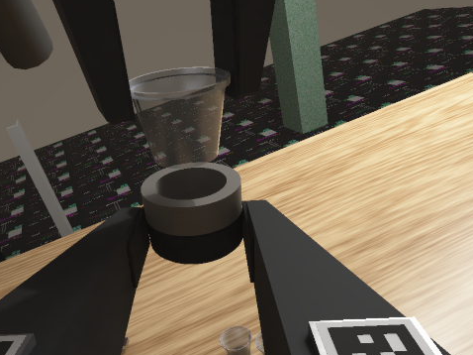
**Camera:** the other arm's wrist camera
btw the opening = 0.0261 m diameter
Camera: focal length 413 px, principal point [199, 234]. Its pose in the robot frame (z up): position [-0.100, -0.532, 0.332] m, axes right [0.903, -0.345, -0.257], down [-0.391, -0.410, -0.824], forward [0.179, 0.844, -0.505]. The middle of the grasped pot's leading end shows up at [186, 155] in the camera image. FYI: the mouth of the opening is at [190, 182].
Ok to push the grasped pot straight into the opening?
Yes. It's lined up and straight, so push it straight in.
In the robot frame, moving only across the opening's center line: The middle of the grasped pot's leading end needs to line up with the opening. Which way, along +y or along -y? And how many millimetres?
0 mm
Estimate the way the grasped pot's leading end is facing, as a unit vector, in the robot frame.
[-0.14, 0.08, -0.99]
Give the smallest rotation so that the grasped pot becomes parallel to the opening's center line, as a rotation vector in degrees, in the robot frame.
[0, 0, 0]
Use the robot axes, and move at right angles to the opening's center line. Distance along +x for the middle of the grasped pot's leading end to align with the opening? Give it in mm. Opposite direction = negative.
0
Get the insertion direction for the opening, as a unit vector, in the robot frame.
[-0.15, 0.08, -0.99]
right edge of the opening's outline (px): [226, 178]
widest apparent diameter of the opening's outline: 72 px
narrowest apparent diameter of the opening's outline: 31 px
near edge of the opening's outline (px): [192, 199]
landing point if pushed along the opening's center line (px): [189, 182]
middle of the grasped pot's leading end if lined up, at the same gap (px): [187, 154]
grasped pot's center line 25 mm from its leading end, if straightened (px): [177, 80]
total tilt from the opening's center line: 0 degrees
